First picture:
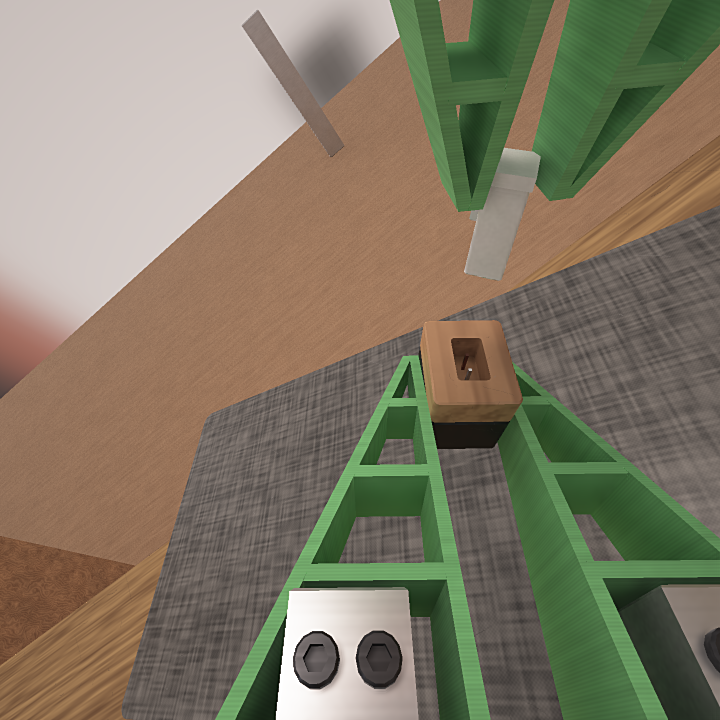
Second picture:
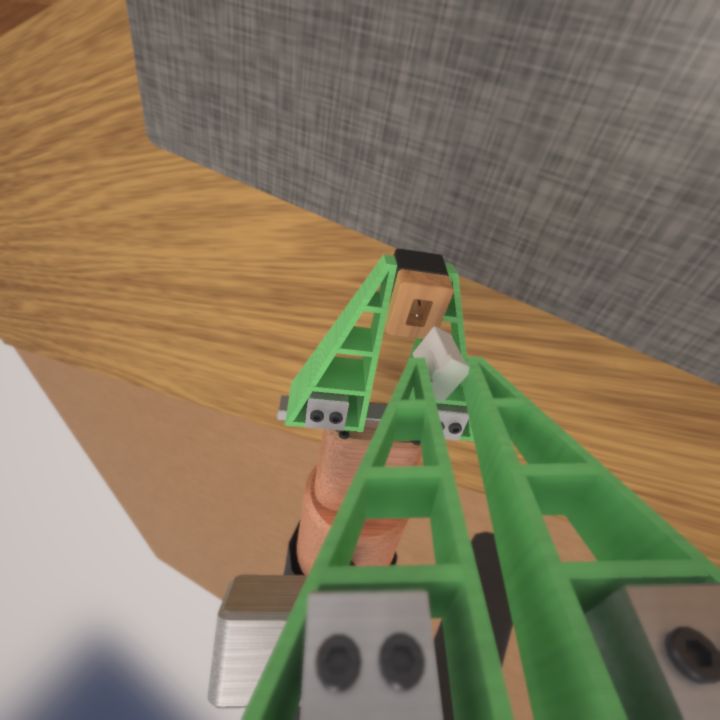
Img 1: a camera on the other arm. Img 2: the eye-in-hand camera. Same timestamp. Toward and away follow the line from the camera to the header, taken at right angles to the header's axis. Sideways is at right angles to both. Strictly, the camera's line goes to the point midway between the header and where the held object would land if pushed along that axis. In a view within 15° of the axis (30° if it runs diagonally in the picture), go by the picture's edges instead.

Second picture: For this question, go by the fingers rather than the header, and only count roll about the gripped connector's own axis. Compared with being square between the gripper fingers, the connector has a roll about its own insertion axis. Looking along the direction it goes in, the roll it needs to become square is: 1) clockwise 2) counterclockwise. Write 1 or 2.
2
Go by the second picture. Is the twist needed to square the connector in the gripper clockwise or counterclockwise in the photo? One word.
counterclockwise
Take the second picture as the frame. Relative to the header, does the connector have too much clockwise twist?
Yes.
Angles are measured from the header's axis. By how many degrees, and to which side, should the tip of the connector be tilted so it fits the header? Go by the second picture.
6° to the right
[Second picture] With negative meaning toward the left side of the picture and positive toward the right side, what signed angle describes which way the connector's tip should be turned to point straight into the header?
+6°
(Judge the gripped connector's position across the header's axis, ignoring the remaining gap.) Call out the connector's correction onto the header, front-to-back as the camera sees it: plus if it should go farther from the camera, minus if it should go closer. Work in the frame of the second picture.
+5.4 mm
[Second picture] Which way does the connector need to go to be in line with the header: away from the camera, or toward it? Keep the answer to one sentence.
It needs to go away from the camera.
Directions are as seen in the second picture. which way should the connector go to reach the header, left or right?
left
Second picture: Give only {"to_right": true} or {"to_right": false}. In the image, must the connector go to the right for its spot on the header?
{"to_right": false}
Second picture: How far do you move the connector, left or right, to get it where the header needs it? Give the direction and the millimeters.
1.9 mm left
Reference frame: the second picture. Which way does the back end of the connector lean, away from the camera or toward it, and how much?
Toward the camera, 8 degrees.
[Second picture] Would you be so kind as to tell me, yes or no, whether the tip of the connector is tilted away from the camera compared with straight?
Yes
